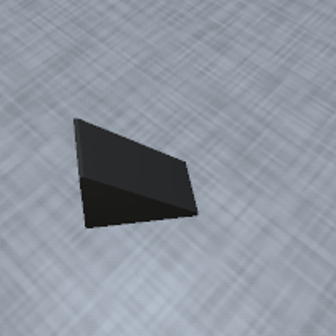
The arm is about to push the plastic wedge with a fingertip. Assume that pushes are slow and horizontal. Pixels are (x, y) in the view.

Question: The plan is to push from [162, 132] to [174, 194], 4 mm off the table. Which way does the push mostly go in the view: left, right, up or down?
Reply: down

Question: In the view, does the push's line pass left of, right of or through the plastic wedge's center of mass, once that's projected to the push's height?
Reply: Right of it

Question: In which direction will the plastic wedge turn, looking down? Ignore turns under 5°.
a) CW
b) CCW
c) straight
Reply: a
